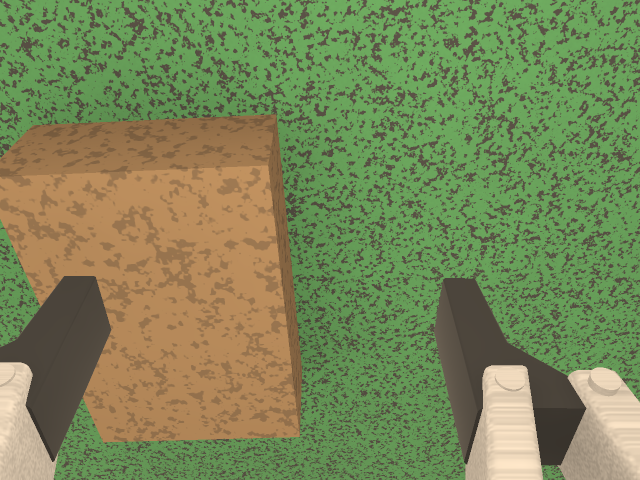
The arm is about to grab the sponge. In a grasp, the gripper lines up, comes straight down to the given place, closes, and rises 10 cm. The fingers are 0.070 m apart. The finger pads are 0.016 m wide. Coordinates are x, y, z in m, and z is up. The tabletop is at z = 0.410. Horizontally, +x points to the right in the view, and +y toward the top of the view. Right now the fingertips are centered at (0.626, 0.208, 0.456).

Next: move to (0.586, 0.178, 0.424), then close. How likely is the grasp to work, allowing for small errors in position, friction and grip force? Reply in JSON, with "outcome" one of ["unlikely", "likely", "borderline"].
{"outcome": "unlikely"}

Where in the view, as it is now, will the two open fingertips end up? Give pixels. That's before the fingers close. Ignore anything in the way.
(24, 305) and (269, 306)
